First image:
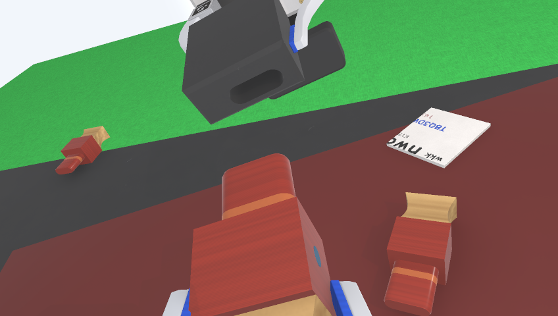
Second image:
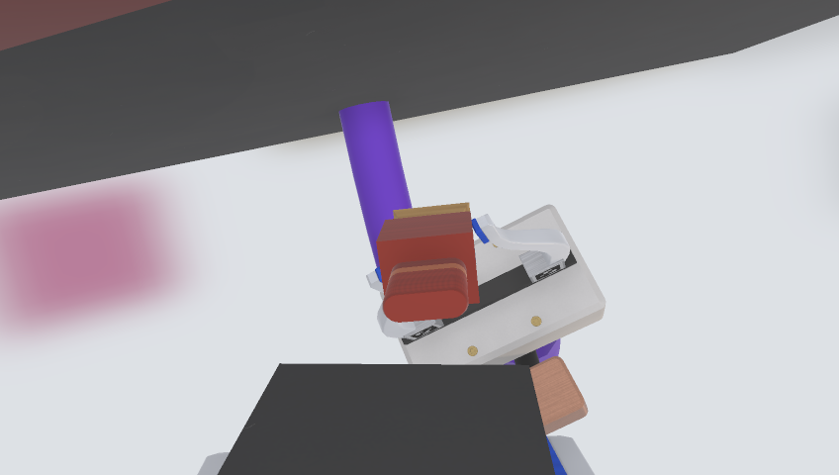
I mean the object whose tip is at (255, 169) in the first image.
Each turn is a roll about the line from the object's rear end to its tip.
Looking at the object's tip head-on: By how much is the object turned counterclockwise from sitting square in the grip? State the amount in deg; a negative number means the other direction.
-22
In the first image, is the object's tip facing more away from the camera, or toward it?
Away
